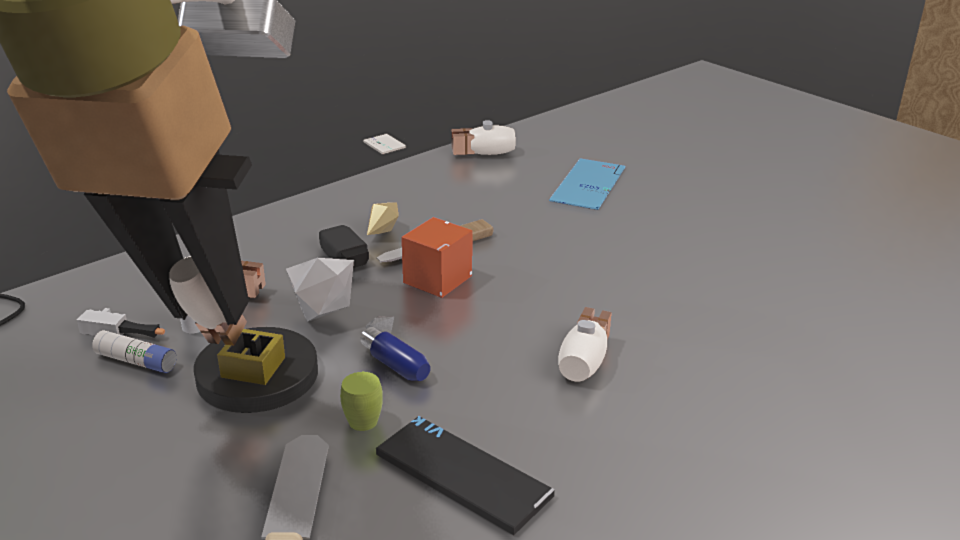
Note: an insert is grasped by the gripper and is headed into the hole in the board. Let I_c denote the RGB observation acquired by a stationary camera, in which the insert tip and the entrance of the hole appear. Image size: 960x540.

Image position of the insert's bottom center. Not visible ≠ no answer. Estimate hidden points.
(228, 333)
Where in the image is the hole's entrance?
(250, 344)
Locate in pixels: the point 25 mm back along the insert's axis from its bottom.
(209, 304)
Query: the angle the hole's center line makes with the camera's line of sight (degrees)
56 deg
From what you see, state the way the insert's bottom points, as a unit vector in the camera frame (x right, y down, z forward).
[0.22, 0.66, 0.72]
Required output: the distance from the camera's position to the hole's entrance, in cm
56.4 cm
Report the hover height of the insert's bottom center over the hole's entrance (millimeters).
10.6 mm
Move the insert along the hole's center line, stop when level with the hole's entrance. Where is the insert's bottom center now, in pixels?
(230, 348)
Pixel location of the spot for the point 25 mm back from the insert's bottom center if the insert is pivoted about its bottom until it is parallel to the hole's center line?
(222, 294)
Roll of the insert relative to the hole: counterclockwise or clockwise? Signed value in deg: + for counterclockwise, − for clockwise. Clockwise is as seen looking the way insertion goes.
-4
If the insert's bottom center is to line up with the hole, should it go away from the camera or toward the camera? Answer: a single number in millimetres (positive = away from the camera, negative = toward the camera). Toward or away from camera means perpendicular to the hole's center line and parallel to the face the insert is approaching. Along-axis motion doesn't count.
1.5
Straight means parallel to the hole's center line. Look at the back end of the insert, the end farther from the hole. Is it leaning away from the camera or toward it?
Toward it
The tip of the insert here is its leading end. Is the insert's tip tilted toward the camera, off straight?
No.
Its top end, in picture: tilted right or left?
left
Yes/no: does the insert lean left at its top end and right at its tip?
yes
